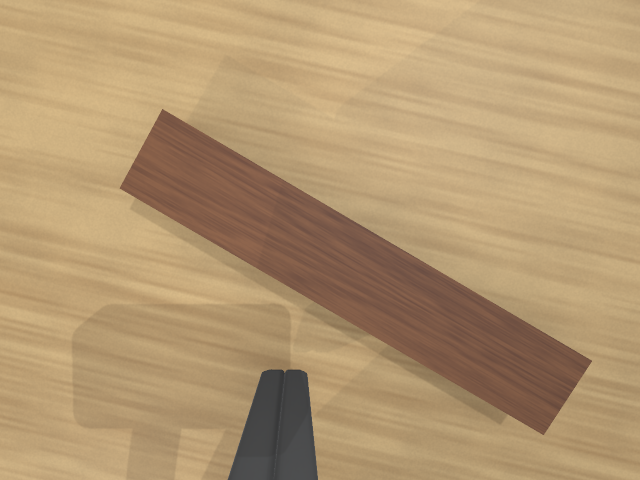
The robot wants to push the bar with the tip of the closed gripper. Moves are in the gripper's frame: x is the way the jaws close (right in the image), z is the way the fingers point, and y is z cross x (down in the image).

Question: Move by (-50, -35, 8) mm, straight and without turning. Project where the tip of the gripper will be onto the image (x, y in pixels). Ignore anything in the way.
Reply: (101, 275)

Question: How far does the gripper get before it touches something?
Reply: All the way
